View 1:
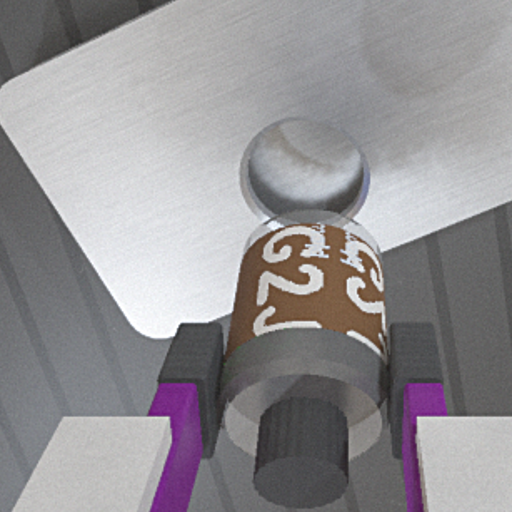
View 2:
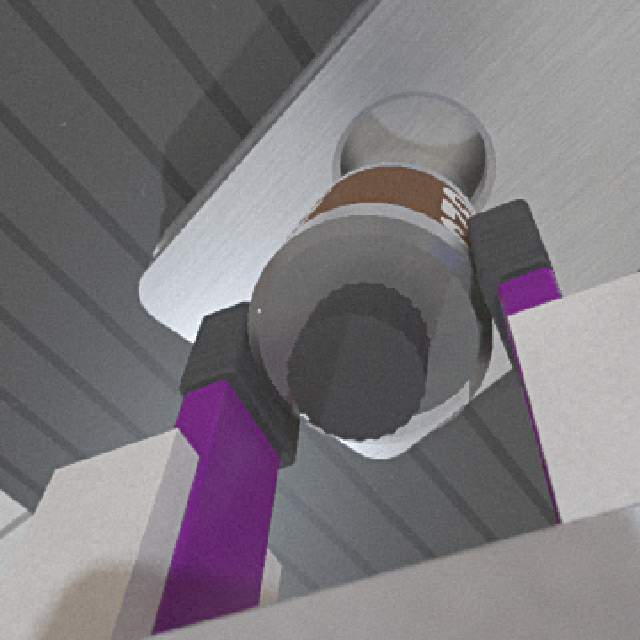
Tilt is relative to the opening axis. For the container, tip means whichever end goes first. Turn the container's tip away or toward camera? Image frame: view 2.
toward
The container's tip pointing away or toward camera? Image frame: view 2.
away
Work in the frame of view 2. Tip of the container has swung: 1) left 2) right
2
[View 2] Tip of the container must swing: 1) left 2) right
1
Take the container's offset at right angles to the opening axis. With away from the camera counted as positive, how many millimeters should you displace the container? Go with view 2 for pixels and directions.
3 mm
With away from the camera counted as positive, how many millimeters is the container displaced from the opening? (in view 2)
-3 mm
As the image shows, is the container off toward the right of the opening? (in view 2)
No
